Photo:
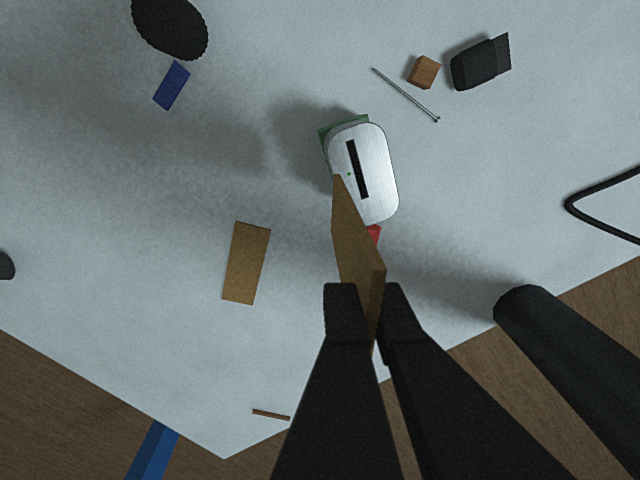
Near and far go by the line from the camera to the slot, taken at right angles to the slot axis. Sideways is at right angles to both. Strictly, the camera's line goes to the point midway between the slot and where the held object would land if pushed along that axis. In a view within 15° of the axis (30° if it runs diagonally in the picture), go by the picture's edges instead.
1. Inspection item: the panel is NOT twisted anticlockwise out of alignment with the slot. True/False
True
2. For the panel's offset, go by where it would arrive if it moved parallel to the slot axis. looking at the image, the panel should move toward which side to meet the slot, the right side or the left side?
the right side
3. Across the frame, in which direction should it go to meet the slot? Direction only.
right
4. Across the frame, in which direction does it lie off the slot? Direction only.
left
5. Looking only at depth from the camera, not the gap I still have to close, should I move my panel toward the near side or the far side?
Toward the near side.
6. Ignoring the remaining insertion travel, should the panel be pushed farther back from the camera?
No.
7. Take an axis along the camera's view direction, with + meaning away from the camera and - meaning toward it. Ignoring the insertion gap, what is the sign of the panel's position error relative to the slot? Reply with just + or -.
+
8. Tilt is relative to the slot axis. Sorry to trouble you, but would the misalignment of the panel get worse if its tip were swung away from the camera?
No
